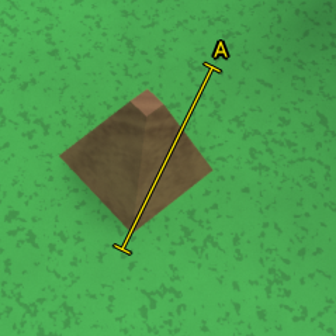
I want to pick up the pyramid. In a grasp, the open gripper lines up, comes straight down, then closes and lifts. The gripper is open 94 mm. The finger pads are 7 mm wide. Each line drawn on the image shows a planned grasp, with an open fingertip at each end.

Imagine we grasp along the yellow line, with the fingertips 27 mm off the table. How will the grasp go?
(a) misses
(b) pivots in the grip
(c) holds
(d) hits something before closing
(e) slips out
e
